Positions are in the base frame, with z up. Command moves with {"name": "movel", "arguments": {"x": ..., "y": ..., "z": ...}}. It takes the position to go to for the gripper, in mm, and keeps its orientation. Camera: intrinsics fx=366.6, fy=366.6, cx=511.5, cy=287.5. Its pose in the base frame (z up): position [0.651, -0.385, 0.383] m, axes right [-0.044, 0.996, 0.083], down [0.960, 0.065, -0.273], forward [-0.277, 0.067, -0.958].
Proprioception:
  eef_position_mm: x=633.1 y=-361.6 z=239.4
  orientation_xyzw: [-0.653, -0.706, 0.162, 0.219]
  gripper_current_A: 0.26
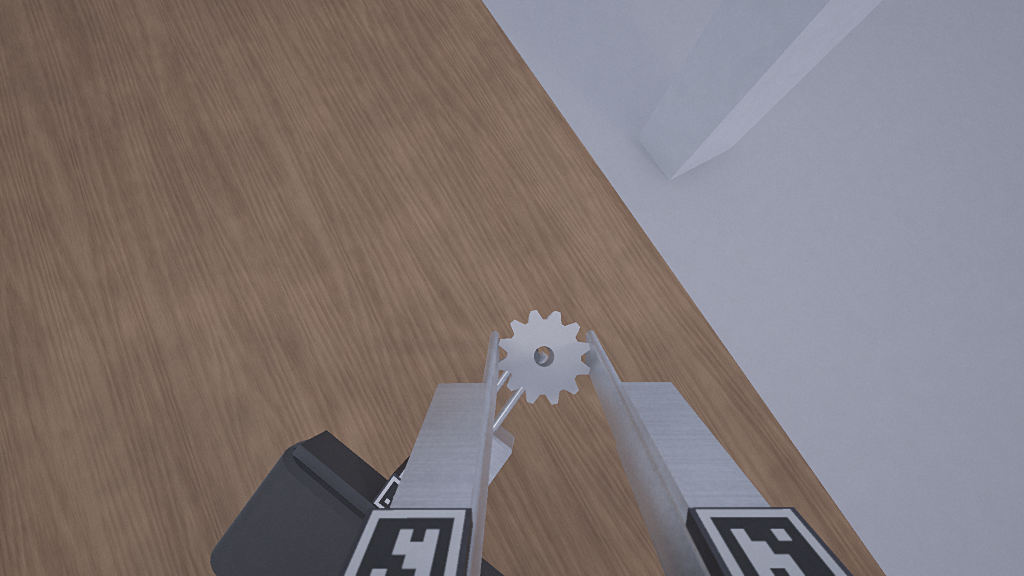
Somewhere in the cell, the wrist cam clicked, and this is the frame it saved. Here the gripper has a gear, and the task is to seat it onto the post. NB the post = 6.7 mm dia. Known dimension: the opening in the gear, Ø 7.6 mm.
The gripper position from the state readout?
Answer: x=633.1 y=-361.6 z=239.4
